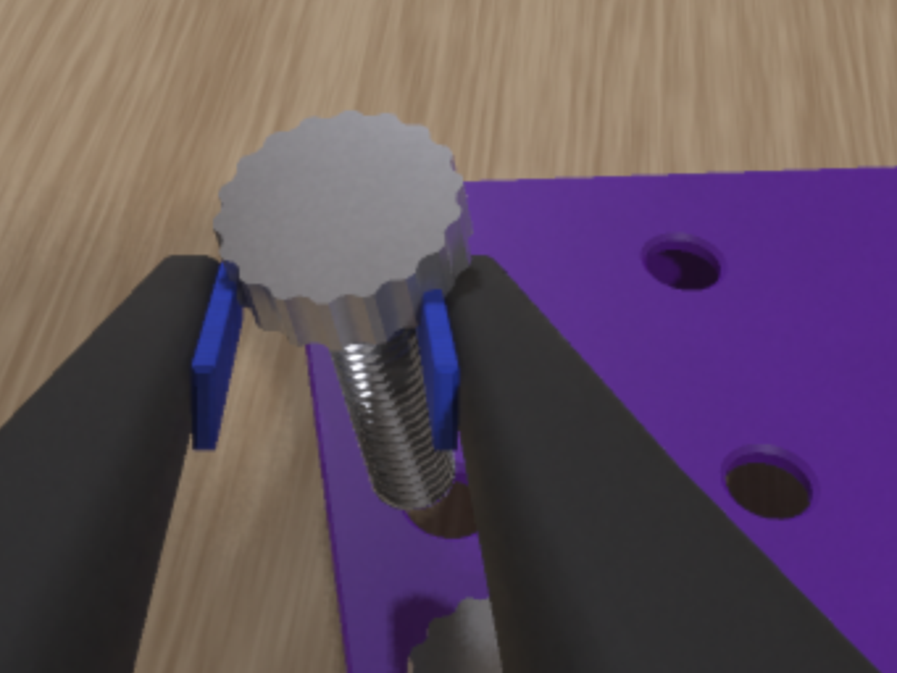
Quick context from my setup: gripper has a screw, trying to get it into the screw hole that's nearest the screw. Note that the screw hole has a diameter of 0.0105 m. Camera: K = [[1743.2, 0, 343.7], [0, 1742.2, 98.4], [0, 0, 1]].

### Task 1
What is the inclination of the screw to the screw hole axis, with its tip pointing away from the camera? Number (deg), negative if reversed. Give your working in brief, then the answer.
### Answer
Tip at [413, 474]
30 mm back along its center line: [367, 311]
If it were straight, that would be at [434, 278]
The difference has a component of 33.4 px closer to the camera
At about 6.78 px/mm, that's 33.4 / 6.78 = 4.9 mm
Its back end leans asin(4.9 / 30) = 9° that way, so its tip points farther from the camera
=> 9
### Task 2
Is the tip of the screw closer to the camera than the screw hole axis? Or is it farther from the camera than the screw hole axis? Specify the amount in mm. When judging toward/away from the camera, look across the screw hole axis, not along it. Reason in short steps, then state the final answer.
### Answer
Tip at [413, 474], screw hole at [448, 499]
Gap along the axis ≈ 9.7 mm
Pushed straight in, it lands at [408, 530]
Its miss has a component of 36.1 px closer to the camera
Scale that way ≈ 6.71 px/mm
Offset = 36.1 / 6.71 = 5.4 mm
=> Closer, 5.4 mm
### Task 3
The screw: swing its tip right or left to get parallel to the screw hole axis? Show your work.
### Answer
Tip at [413, 474]
30 mm back along its center line: [367, 311]
If it were straight, that would be at [434, 278]
The difference has a component of 61.4 px left
At about 9.86 px/mm, that's 61.4 / 9.86 = 6.2 mm
Its back end leans asin(6.2 / 30) = 12° that way, so its tip points right
=> Left
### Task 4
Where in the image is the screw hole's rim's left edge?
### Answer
[404, 493]
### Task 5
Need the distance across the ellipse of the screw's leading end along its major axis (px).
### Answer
85 px
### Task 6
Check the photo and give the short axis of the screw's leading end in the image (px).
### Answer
72 px
